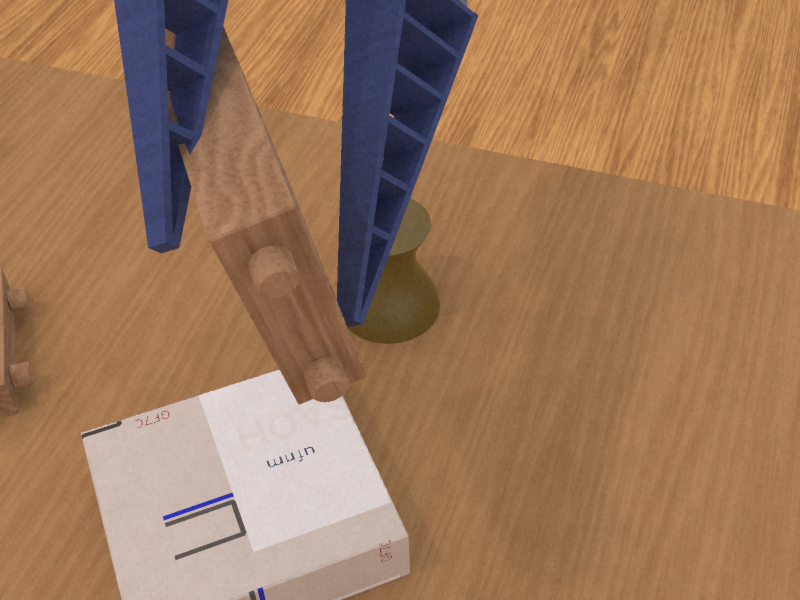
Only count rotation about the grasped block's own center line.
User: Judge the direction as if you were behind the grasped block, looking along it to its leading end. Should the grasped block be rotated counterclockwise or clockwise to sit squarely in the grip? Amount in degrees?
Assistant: clockwise, 31.0°

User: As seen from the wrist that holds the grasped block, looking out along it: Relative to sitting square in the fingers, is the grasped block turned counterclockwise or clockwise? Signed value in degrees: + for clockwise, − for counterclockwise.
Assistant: -31.0

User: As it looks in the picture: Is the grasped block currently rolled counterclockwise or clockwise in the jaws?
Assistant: clockwise

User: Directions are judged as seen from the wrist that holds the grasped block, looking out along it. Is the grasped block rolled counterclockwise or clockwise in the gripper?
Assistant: counterclockwise

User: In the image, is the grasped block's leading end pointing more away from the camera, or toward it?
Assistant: toward
